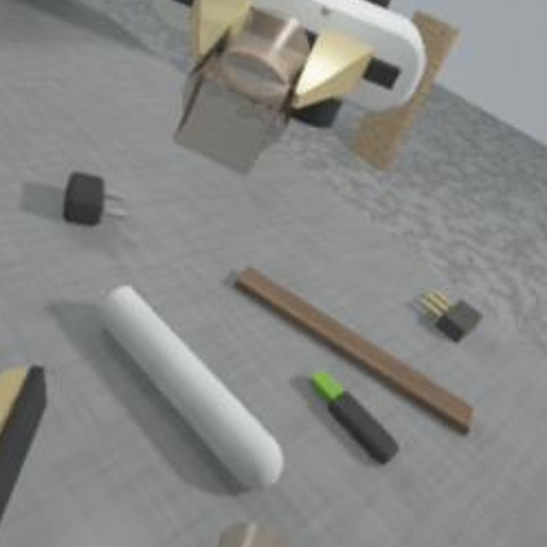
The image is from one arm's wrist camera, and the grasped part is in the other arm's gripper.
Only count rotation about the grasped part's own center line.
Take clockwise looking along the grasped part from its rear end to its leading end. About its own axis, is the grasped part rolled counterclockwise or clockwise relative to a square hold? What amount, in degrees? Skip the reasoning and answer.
counterclockwise, 2°

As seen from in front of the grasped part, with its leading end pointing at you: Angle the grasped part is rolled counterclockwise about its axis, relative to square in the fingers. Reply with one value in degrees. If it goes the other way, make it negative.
-2
